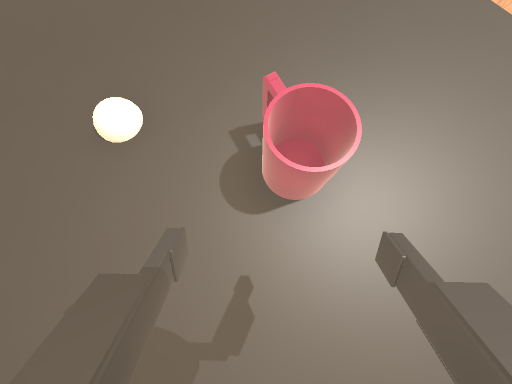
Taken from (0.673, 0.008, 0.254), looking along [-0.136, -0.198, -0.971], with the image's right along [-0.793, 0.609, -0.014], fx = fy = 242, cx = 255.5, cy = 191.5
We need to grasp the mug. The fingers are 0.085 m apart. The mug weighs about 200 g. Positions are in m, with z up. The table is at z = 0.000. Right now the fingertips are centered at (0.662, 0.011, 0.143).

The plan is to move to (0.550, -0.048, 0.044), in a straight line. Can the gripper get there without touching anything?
No.

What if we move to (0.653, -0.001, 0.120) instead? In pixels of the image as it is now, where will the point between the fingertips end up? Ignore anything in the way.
(278, 216)

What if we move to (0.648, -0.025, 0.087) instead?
(258, 191)

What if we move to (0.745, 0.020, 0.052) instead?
(193, 325)

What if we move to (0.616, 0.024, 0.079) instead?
(336, 220)

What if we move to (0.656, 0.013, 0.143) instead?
(296, 237)

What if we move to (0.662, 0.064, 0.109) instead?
(337, 323)

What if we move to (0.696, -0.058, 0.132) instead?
(149, 177)

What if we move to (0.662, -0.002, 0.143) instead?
(263, 219)
